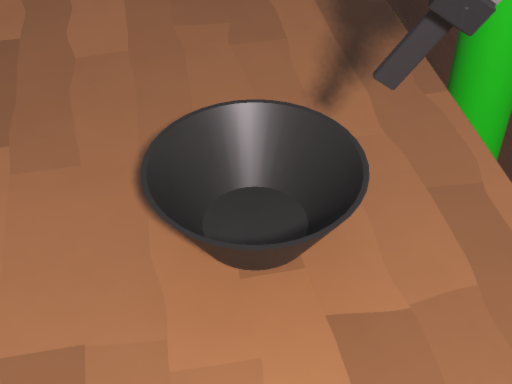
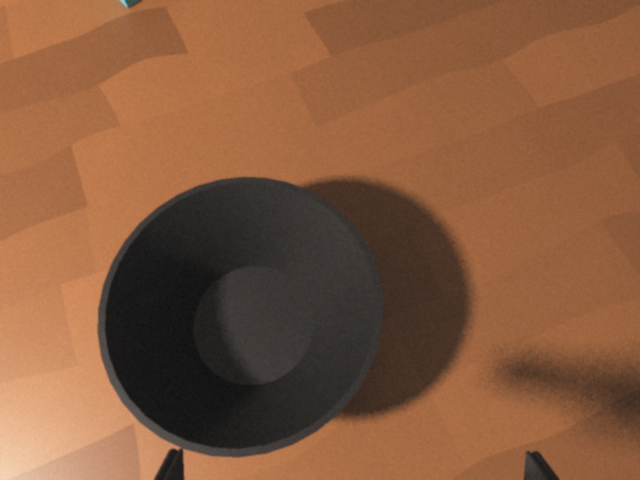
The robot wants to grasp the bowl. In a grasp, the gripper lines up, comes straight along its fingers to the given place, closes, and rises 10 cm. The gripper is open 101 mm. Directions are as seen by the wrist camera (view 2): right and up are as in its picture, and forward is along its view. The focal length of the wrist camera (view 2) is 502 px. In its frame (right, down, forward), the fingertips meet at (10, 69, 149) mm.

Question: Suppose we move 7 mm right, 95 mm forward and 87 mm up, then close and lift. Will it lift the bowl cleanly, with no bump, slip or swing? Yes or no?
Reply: No

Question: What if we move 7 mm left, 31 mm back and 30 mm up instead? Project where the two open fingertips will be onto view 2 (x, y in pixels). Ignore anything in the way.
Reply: (119, 402) and (547, 405)
